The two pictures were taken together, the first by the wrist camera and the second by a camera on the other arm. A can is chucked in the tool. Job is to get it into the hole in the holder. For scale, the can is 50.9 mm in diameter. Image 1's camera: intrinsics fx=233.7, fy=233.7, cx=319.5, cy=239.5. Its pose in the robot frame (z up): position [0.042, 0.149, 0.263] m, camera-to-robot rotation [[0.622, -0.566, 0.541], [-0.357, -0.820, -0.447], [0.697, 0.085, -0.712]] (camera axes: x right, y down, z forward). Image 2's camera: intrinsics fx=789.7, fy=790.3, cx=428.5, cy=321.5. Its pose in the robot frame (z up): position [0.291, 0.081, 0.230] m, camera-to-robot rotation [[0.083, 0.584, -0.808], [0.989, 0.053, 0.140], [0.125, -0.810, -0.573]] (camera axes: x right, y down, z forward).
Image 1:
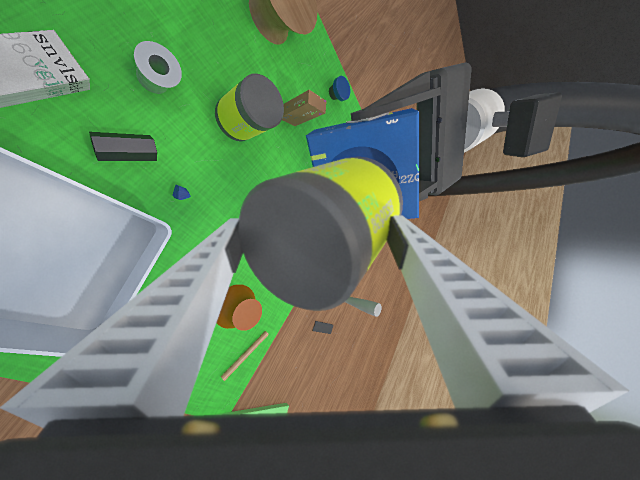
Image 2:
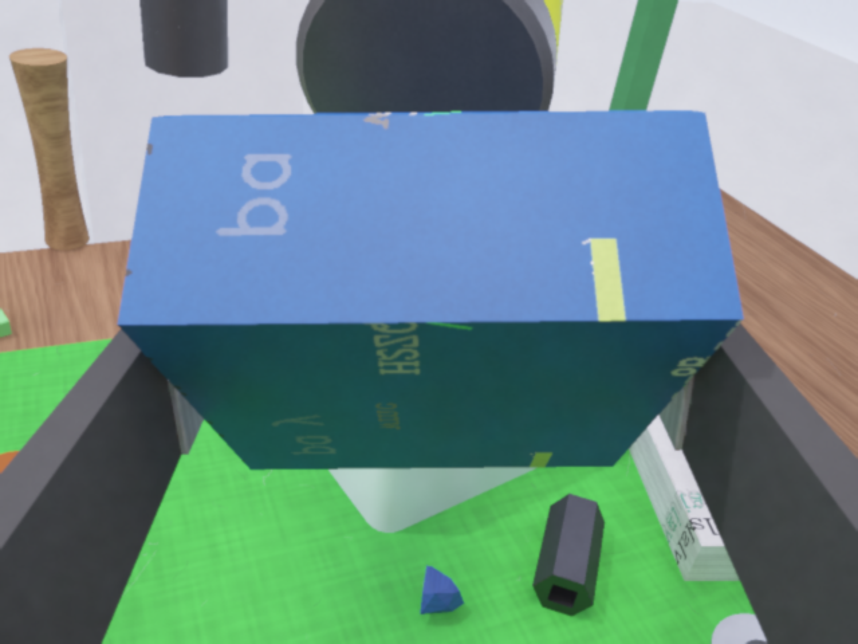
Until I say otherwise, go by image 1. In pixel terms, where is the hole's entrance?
(359,186)

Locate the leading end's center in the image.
(357,202)

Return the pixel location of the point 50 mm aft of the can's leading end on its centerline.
(315,233)

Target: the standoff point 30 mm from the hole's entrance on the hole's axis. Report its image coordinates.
(357,203)

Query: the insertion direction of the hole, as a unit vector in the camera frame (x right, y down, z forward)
[0.18, -0.53, 0.83]

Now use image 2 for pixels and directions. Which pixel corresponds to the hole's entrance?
(404,254)

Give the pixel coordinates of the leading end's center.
(420,85)

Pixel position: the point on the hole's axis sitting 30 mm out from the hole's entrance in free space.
(404,115)

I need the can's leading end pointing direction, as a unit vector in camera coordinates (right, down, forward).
[-0.16, 0.75, -0.64]

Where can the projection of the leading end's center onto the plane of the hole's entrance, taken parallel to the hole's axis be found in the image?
(421,251)

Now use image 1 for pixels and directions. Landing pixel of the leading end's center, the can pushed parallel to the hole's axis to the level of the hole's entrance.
(360,182)

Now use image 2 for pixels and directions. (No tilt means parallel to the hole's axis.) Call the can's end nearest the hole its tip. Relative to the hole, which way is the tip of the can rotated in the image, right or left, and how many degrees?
Left, 10 degrees

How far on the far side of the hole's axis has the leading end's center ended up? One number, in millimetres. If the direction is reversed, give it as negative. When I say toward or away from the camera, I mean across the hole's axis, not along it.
-0.8

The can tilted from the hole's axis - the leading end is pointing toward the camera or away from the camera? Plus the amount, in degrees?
Toward, 16 deg

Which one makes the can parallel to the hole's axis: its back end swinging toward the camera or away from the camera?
Toward

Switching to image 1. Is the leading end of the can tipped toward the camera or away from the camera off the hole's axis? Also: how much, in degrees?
Away, 6 deg

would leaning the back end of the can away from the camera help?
yes
